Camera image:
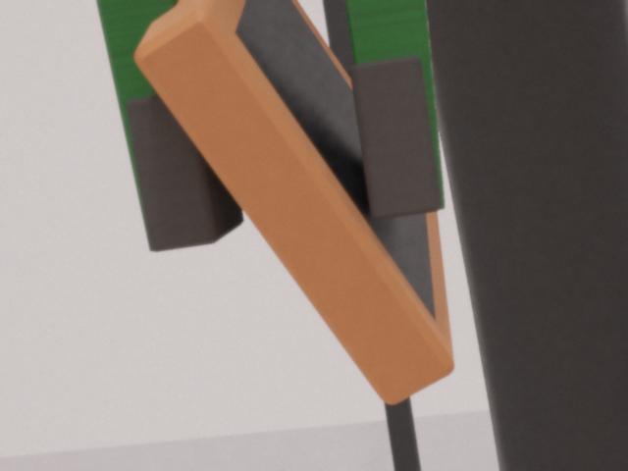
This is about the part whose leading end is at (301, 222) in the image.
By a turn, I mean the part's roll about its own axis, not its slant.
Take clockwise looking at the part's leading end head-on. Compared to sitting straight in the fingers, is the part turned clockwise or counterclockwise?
Counterclockwise
